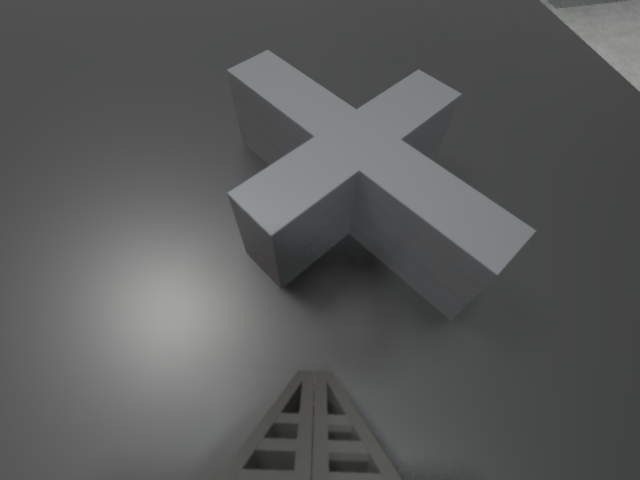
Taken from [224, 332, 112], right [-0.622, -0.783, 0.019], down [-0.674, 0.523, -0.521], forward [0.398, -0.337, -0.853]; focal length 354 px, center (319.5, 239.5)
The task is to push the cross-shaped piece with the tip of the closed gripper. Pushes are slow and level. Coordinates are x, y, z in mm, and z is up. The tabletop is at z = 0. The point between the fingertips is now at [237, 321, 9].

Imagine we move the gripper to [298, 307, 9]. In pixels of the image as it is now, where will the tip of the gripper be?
[240, 212]

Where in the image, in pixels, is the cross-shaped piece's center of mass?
[352, 175]

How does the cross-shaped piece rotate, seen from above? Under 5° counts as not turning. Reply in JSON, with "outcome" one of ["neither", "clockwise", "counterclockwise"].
{"outcome": "clockwise"}
